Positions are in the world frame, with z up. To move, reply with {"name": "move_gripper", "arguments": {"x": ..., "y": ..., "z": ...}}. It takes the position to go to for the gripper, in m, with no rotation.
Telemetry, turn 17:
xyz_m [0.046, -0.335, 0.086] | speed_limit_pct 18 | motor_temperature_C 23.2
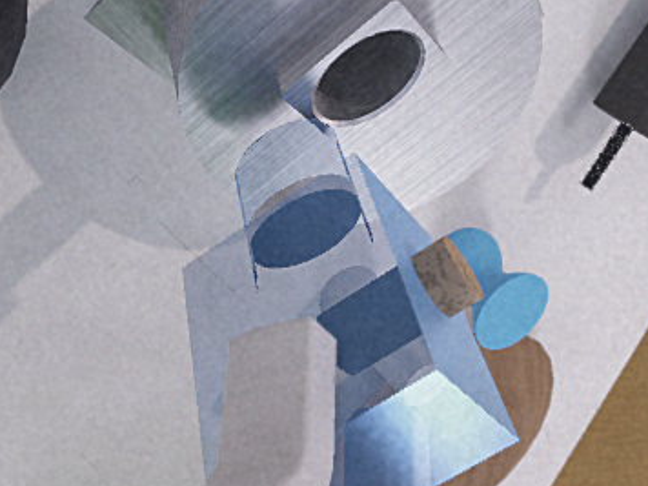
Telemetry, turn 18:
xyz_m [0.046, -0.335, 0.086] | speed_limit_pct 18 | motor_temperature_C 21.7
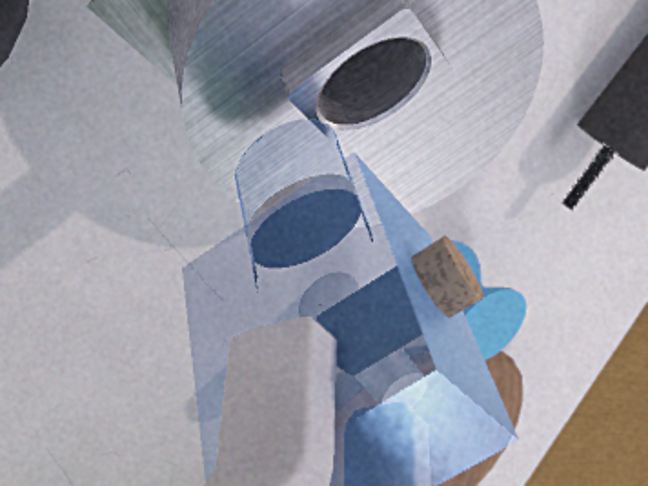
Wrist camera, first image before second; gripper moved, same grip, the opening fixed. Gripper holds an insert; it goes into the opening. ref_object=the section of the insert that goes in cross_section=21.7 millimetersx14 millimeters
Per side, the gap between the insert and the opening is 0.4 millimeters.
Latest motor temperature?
21.7 C

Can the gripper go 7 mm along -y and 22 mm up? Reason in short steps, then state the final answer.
Now at [0.046, -0.335, 0.086]
Move by [0.000, -0.007, 0.022]
x: 0.046 + 0.000 = 0.046
y: -0.335 - 0.007 = -0.342
z: 0.086 + 0.022 = 0.108
=> {"name": "move_gripper", "arguments": {"x": 0.046, "y": -0.342, "z": 0.108}}
